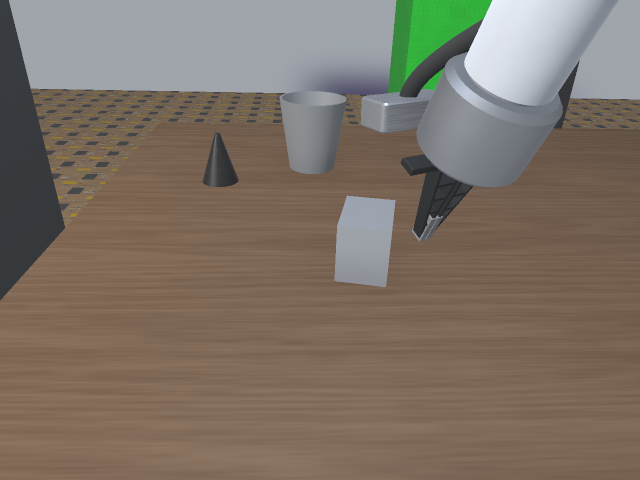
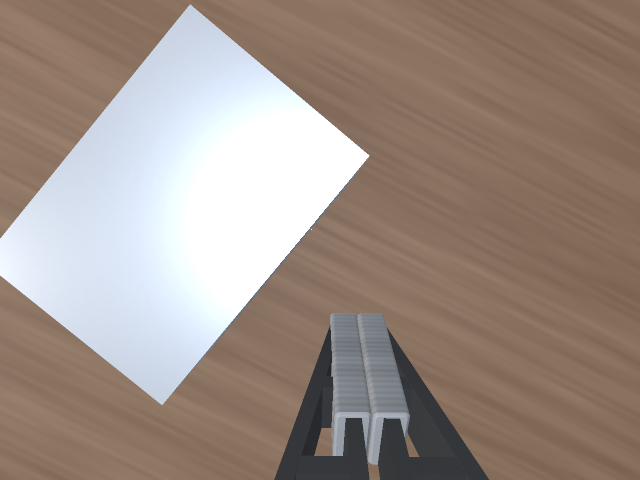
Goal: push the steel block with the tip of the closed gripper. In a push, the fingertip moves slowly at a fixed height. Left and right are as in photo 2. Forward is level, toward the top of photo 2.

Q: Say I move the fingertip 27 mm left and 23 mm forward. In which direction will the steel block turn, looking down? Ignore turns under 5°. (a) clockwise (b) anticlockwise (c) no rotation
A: c
